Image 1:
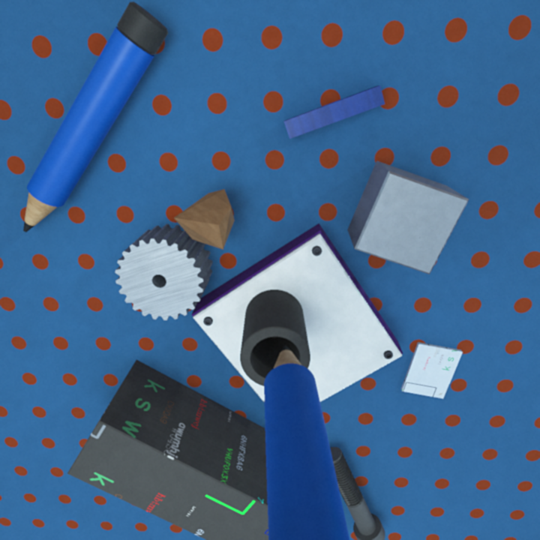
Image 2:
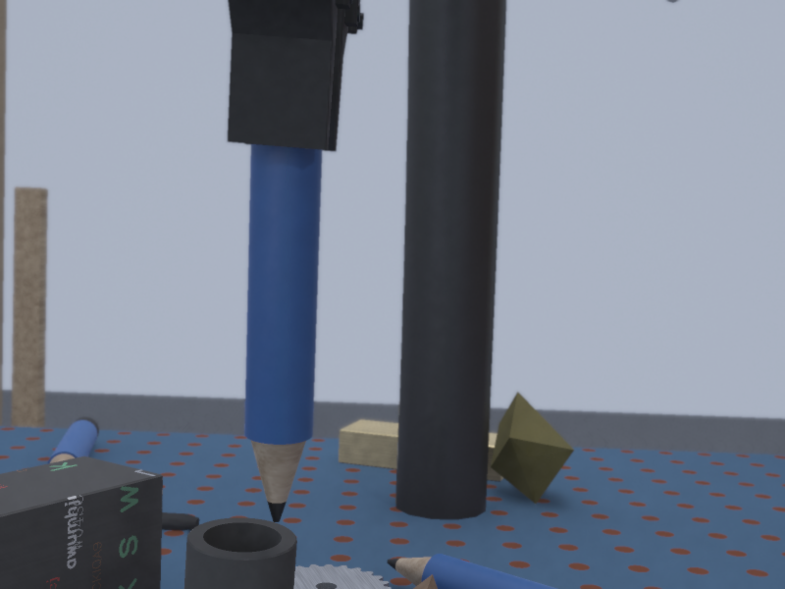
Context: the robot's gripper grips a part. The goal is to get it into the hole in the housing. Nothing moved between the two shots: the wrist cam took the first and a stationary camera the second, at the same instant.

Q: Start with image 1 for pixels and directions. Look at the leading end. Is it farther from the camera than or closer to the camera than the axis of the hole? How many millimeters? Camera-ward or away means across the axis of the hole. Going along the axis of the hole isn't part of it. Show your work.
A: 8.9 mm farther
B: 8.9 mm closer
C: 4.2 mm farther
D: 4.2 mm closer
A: Image 1: leading end at (285, 347), hole at (275, 358)
Image 2: leading end at (276, 521), hole at (242, 536)
Let g be the gap along the axis, d the offset away from image 1's camera, and s the offset to the right in image 1
s ≈ 4.1 mm
In image 1 it looks -4.2 mm out along the axis: 0.53 g + 0.85 d - 0.02 s = -4.2
In image 2 it looks 4.2 mm out along the axis: 0.93 g + 0.04 d - 0.37 s = 4.2
Solving: g = 6.5 mm, d = -8.9 mm
So: B

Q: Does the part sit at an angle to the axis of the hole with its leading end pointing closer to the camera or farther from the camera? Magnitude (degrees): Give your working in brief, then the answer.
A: If it were straight, the part would be seen about 30° from end-on
It's seen about 32° from end-on
Its tail end leans 32 - 30 = 2° farther from the camera, so its leading end points closer to the camera
So: Closer, 2°

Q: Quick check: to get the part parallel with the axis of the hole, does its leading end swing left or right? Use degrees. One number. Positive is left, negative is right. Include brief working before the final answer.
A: Leading end at (285, 347)
50 mm back along its center line: (297, 445)
If it were straight, that would be at (291, 440)
The difference has a component of 5.7 px right
At about 3.64 px/mm, that's 5.7 / 3.64 = 1.6 mm
Its tail end leans asin(1.6 / 50) = 2° that way, so its leading end points left
So: -2
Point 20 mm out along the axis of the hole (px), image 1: (275, 388)
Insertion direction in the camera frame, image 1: [0.00, -0.34, 0.94]
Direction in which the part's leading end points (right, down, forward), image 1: [-0.03, -0.37, 0.93]
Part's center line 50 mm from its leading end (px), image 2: (281, 332)
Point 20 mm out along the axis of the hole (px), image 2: (247, 463)
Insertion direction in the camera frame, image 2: [-0.08, 0.99, 0.13]
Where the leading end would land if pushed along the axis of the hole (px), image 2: (274, 545)
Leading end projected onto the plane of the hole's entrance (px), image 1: (284, 339)

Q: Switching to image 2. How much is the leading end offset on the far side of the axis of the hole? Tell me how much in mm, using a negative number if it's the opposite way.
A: -4.9

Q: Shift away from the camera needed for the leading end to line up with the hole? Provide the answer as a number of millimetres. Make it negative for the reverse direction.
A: 4.9
